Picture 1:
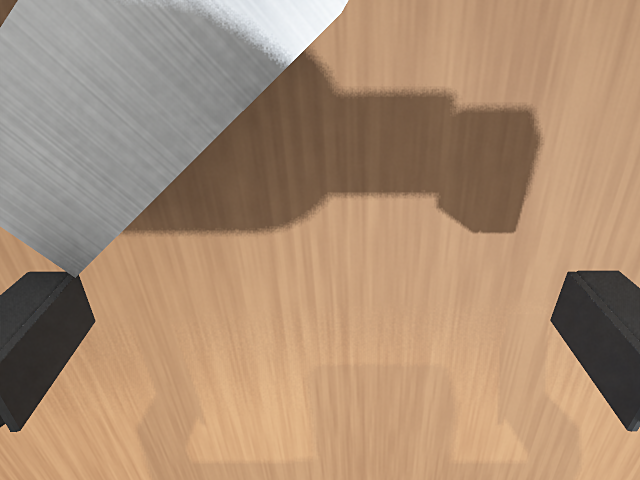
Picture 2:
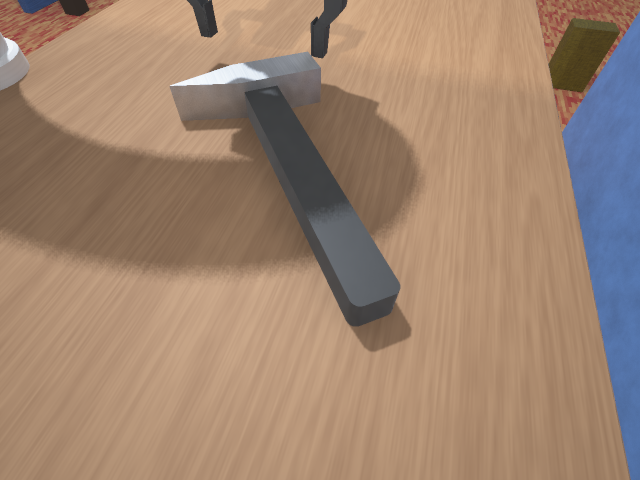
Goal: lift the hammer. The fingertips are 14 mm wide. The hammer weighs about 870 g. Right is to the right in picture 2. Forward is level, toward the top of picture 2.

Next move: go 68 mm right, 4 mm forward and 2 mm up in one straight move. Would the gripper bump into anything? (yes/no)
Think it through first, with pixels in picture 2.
Path of the gripper's tip: (262, 43) to (332, 40)
Height above the table: 27 mm to 29 mm
Nothing is in the way.
Answer: no
